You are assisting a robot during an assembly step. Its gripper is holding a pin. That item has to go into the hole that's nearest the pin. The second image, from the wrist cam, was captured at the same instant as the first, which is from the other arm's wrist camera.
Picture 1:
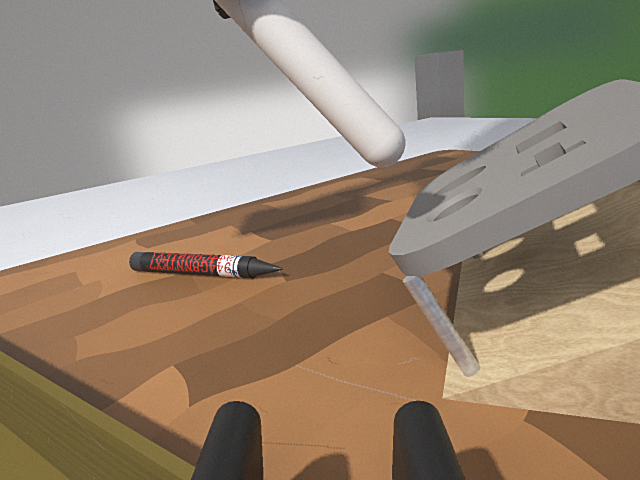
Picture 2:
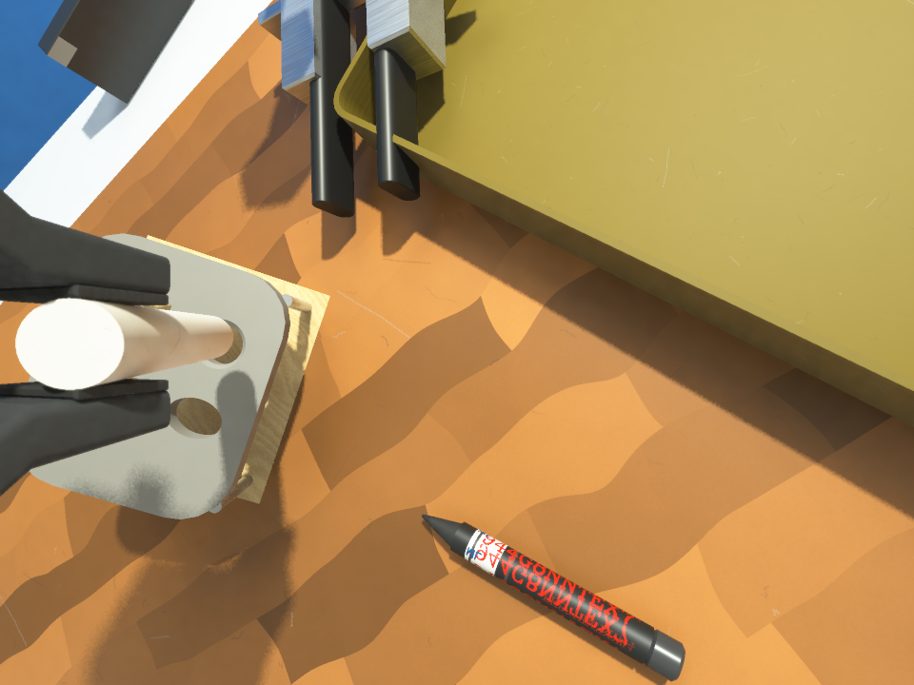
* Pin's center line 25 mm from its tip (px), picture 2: [190, 338]
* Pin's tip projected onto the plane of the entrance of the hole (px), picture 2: [239, 337]
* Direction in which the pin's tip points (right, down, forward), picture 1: [0.69, 0.72, 0.07]
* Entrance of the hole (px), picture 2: [219, 344]
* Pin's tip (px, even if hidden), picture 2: [214, 337]
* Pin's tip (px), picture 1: [397, 160]
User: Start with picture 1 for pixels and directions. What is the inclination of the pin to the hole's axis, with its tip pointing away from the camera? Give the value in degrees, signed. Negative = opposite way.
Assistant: -1
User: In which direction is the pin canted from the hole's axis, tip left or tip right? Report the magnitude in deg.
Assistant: 11 degrees right
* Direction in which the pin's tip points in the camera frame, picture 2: [-0.26, -0.02, 0.97]
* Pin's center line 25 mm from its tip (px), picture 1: [336, 95]
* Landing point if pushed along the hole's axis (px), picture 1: [434, 218]
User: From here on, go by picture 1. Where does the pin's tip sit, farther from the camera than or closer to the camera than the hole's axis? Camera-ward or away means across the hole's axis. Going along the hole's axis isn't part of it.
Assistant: Closer
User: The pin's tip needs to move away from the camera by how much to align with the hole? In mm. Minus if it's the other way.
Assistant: 2.8
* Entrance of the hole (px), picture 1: [453, 204]
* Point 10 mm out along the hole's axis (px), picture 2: [206, 344]
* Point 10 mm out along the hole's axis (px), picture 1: [435, 175]
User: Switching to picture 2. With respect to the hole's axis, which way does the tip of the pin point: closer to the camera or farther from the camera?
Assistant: Farther
